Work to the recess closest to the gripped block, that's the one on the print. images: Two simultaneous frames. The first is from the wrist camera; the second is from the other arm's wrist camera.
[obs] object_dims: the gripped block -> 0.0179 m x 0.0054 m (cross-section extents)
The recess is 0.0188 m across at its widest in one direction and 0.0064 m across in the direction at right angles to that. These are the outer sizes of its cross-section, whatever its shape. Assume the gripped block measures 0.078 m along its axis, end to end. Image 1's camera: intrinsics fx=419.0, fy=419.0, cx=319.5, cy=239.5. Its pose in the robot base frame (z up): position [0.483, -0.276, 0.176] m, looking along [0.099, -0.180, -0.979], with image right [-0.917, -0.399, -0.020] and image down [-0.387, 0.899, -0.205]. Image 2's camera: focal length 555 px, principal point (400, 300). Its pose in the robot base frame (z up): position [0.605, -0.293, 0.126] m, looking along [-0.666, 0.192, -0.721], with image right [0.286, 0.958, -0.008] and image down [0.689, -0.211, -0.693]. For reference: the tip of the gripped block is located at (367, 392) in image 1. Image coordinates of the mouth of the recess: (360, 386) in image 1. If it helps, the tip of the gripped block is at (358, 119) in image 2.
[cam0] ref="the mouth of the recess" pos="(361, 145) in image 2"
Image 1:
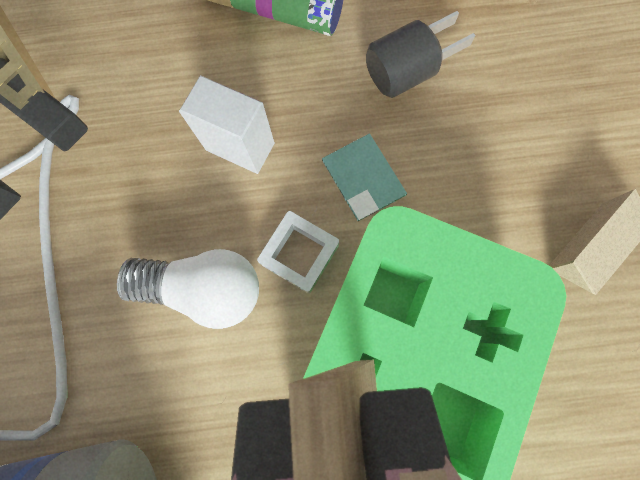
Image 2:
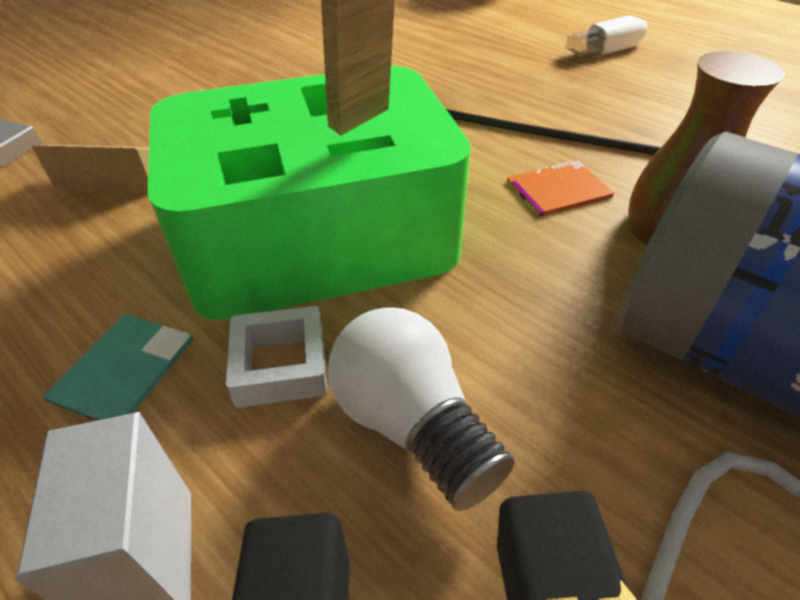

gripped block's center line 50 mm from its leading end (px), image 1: (347, 424)
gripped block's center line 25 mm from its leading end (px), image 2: (359, 31)

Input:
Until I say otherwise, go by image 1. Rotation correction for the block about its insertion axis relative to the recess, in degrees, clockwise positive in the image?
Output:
+28

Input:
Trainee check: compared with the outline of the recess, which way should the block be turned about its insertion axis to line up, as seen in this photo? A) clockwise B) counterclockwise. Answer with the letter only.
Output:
A
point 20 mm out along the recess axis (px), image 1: (366, 397)
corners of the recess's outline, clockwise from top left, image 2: (326, 145), (389, 134), (396, 145), (330, 156)
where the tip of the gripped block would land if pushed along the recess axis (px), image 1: (365, 389)

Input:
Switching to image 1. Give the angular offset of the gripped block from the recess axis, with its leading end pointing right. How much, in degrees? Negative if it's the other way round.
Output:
9

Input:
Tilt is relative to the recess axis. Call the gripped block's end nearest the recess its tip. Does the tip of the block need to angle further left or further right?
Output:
Further left

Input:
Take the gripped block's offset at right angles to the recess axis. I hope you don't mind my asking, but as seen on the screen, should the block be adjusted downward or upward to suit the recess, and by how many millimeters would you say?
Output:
Upward, 1 mm
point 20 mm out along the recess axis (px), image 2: (356, 76)

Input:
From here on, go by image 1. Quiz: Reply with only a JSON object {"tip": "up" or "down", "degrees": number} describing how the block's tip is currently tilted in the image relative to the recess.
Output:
{"tip": "down", "degrees": 2}

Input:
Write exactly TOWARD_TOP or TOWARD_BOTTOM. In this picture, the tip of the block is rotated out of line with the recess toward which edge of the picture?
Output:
TOWARD_BOTTOM
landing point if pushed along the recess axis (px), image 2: (360, 142)
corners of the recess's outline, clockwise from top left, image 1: (362, 352), (382, 361), (358, 421), (338, 412)
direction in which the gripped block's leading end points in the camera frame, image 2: [-0.06, 0.58, 0.81]

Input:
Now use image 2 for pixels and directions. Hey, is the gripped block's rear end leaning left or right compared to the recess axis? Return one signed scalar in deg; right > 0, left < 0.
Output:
3

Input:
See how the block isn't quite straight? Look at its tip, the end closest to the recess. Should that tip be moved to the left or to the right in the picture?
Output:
Right
